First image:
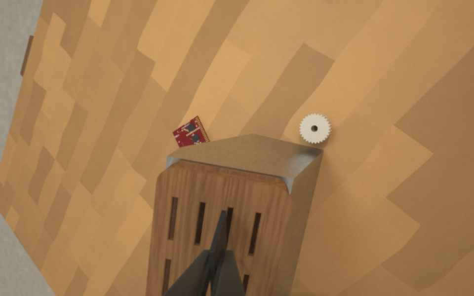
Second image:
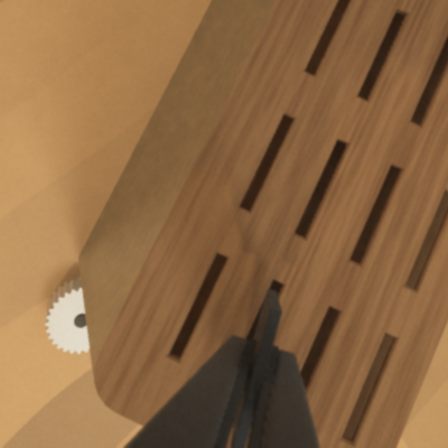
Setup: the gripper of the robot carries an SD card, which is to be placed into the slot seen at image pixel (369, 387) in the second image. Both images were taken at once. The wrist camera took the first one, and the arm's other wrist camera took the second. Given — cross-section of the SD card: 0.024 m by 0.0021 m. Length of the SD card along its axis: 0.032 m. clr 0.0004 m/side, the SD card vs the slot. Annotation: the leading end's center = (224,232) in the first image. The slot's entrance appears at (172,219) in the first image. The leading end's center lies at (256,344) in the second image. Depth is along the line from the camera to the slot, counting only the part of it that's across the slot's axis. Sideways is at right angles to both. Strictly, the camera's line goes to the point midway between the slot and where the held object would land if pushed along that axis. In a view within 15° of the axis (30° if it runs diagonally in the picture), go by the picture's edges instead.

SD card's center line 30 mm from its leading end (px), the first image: (213,275)
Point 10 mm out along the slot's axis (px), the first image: (166,229)
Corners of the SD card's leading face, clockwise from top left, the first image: (221,210), (226,210), (226,253), (222,253)
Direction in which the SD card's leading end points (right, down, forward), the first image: [0.09, -0.24, 0.97]
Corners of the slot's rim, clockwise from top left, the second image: (385,332), (396,338), (353,443), (341,438)
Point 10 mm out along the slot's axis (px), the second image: (378,402)
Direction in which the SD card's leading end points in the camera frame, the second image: [-0.08, 0.19, 0.98]
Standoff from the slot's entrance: 4.5 mm
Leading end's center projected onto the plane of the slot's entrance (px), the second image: (256,340)
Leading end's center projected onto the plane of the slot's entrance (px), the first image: (225,227)

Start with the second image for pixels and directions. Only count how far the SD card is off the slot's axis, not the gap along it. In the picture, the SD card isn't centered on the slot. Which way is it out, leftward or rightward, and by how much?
Leftward, 21.5 mm

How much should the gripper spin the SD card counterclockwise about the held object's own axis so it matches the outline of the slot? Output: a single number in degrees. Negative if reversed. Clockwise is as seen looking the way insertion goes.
-9

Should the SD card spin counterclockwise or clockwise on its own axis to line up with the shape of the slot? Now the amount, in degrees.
Clockwise, 9 degrees

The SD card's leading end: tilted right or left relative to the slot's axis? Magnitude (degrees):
Left, 1 degree

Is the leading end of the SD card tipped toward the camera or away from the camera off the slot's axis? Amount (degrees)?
Away, 2 degrees

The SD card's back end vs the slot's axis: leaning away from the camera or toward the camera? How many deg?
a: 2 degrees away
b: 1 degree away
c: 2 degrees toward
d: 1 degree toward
c

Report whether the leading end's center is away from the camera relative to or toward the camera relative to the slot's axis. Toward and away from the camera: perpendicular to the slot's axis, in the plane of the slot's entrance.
Toward

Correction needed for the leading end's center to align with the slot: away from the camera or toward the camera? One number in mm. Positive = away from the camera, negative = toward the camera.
+17.5
